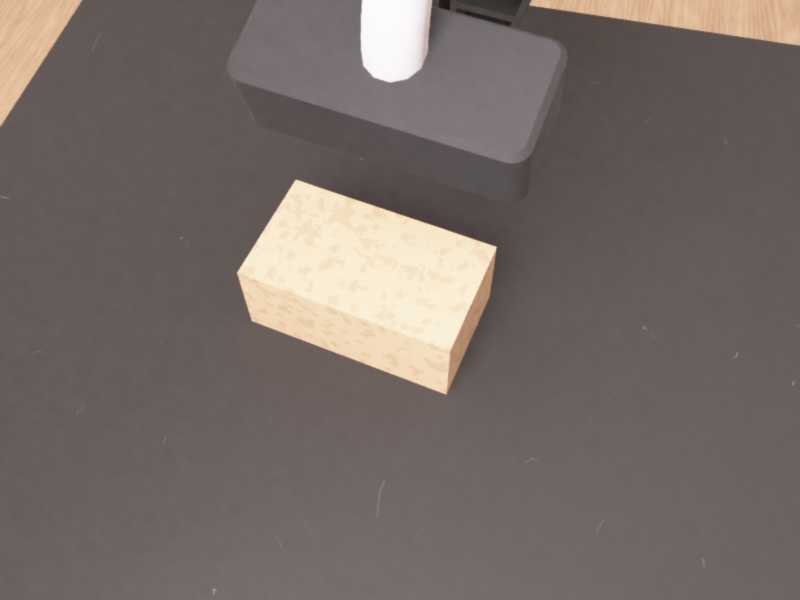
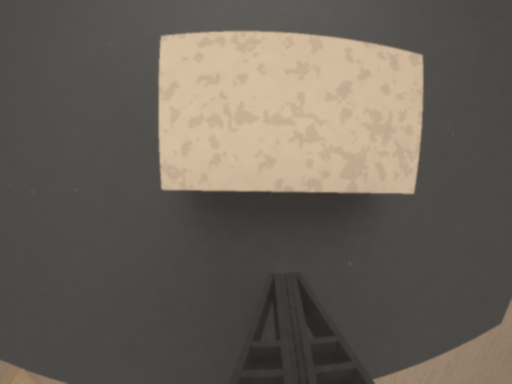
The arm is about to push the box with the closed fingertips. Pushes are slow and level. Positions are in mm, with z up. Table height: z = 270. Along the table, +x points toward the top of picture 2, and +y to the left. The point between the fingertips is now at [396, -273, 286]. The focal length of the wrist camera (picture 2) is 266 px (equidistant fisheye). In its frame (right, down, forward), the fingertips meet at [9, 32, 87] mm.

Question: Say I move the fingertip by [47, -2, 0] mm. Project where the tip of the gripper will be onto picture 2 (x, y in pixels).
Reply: [295, 146]

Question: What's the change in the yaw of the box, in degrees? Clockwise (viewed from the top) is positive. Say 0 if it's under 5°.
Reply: 0
